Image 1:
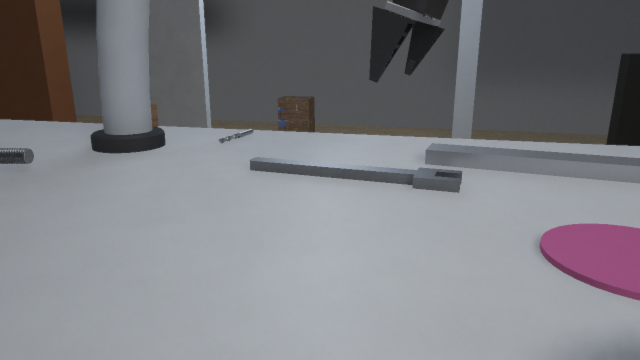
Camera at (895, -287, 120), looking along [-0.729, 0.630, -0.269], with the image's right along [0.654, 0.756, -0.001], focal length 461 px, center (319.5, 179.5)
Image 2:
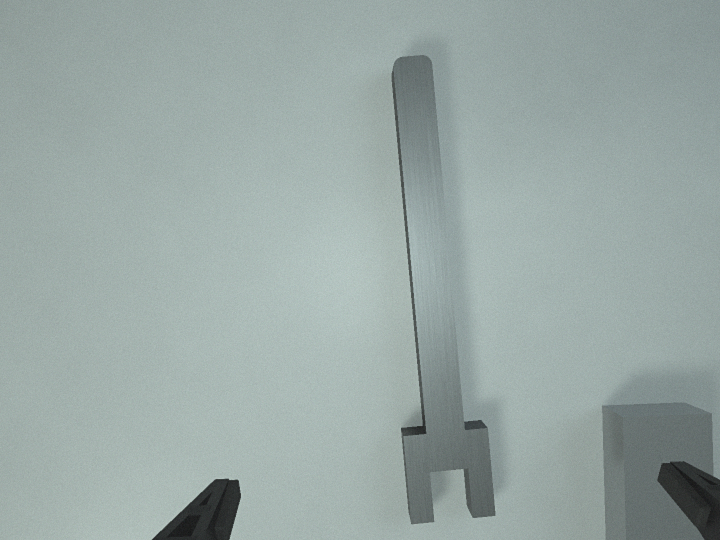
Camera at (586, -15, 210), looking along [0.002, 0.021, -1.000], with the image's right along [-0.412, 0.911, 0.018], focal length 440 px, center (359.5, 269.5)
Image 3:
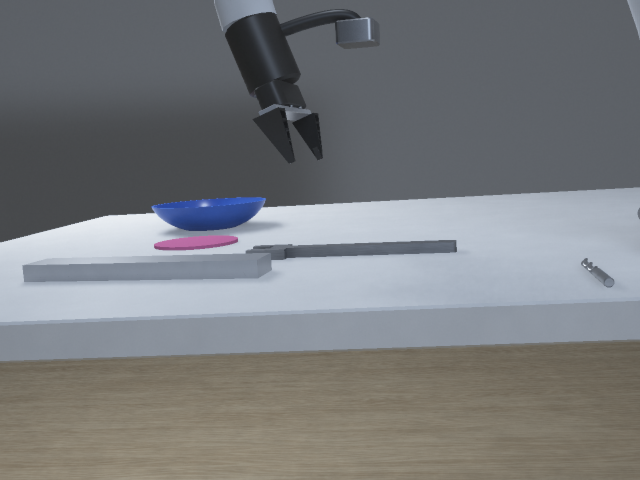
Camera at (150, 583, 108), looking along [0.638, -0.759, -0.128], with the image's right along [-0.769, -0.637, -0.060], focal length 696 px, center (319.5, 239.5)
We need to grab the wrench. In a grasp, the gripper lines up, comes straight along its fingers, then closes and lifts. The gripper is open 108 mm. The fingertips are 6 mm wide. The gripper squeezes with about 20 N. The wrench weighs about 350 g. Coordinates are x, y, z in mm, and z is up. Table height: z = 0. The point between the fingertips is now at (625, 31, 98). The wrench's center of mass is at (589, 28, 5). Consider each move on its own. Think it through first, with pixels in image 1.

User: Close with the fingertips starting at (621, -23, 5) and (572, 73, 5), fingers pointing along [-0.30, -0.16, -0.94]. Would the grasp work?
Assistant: Open fingertips: (343, 189) and (376, 162)
Their height above the table: 5 mm
Way in: clear.
The fingers overlap it by 7 mm from their tips.
Width at the pads: 17 mm
Once gripped, the pads press on it head-on.
Weight: about 350 g
Center of mass: (358, 172)
The pads can hold that.
Answer: Yes

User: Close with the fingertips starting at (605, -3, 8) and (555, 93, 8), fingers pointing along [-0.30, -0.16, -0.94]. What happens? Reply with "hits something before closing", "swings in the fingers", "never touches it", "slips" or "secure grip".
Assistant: Open fingertips: (347, 178) and (378, 154)
Their height above the table: 8 mm
Way in: clear.
The fingers overlap it by 4 mm from their tips.
Width at the pads: 17 mm
Once gripped, the pads press on it head-on.
Weight: about 350 g
Center of mass: (358, 172)
The pads can hold that.
Answer: secure grip

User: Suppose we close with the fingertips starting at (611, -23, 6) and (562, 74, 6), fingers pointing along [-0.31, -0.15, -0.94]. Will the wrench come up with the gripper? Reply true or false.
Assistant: Open fingertips: (335, 185) and (370, 159)
Their height above the table: 6 mm
Way in: clear.
The fingers overlap it by 5 mm from their tips.
Width at the pads: 17 mm
Once gripped, the pads press on it head-on.
Weight: about 350 g
Center of mass: (358, 172)
The pads can hold that.
Answer: true

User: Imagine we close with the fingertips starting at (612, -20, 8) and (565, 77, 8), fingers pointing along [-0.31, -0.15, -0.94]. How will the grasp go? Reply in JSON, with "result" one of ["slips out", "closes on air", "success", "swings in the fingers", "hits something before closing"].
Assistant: Open fingertips: (339, 183) and (374, 158)
Their height above the table: 8 mm
Way in: clear.
The fingers overlap it by 4 mm from their tips.
Width at the pads: 17 mm
Once gripped, the pads press on it head-on.
Weight: about 350 g
Center of mass: (358, 172)
The pads can hold that.
Answer: {"result": "success"}
